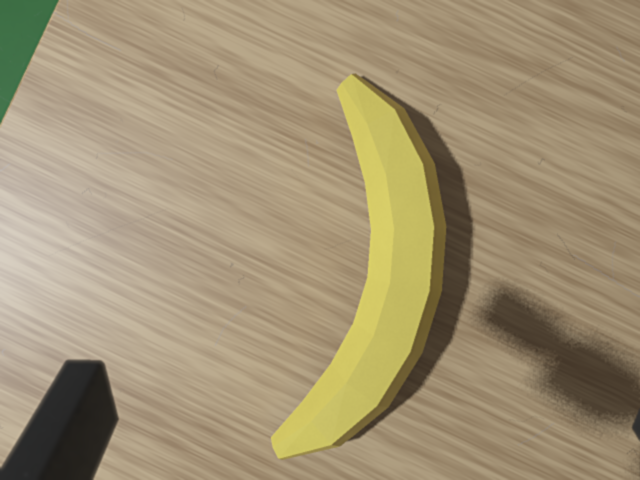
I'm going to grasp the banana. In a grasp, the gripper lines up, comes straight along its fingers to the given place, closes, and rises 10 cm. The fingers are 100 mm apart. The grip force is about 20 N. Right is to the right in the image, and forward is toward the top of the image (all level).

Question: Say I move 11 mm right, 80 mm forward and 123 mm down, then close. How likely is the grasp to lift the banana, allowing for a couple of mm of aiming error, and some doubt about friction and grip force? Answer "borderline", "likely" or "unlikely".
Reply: borderline

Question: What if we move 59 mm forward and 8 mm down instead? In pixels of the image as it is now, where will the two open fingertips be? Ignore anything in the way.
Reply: (127, 91) and (619, 97)

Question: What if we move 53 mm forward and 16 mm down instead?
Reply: (141, 126) and (599, 131)

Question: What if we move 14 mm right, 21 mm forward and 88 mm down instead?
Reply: (249, 260) and (536, 264)

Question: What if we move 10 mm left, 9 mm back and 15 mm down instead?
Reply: (94, 412) and (554, 420)

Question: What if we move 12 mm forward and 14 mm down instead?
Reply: (137, 317) and (604, 323)
